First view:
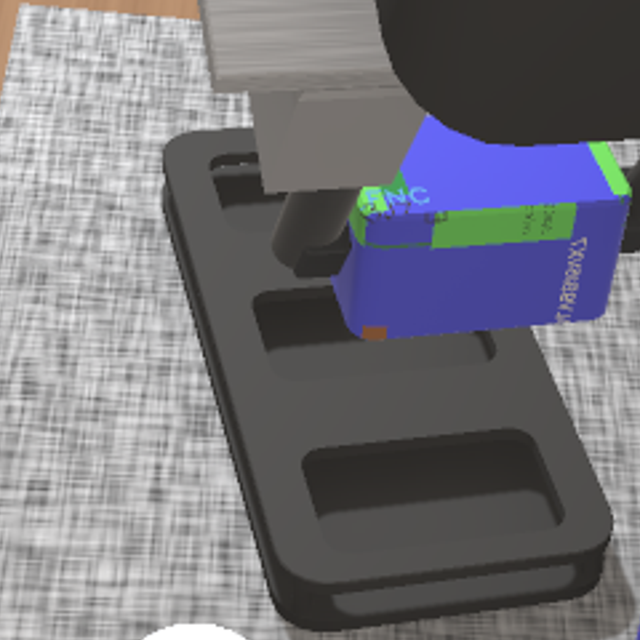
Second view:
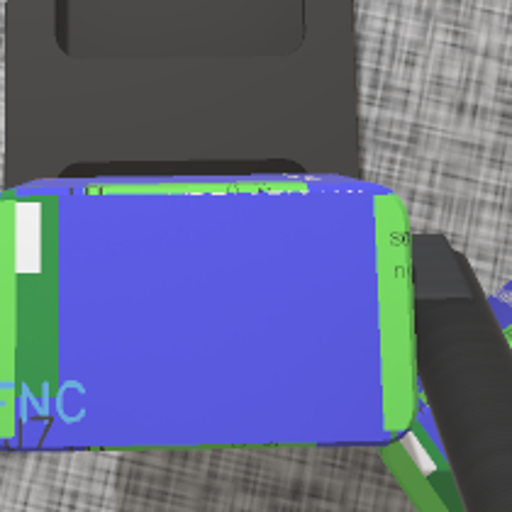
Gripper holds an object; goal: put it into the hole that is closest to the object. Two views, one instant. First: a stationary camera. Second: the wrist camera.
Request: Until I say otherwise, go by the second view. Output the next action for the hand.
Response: It's lined up and straight, so guide it straight in.
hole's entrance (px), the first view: [433, 488]
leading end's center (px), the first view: [463, 282]
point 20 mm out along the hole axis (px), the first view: [442, 427]
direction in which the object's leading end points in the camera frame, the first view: [-0.14, 0.68, 0.71]
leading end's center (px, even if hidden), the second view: [189, 279]
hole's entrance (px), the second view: [183, 237]
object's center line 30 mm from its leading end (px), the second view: [195, 313]
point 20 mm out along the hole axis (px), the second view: [185, 248]
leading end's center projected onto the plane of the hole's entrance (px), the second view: [182, 236]
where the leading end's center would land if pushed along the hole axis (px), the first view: [432, 488]
